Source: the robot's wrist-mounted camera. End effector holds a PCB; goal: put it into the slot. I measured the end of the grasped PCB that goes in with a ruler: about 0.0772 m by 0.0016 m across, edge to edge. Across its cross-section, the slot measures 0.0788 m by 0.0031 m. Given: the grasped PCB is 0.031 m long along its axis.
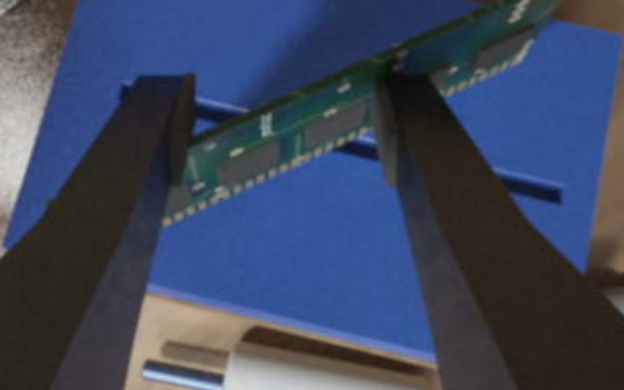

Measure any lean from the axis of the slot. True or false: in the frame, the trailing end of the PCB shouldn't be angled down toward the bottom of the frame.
False

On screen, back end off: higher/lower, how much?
Higher, 5°

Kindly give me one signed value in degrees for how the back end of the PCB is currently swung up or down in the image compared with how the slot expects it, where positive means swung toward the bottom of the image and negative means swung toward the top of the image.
-5°

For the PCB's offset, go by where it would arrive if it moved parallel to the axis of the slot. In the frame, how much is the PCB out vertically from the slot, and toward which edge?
5 mm, toward the bottom edge

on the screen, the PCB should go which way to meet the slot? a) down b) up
b

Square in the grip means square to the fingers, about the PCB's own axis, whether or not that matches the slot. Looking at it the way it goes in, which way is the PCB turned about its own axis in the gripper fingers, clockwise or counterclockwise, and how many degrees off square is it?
26° counterclockwise

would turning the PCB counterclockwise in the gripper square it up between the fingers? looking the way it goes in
no

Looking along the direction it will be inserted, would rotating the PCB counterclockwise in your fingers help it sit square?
No

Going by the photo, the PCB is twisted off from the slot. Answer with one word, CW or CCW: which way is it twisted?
CCW

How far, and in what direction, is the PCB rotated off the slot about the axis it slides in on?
39 degrees counterclockwise

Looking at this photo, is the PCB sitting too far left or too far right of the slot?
It's sitting too far left.
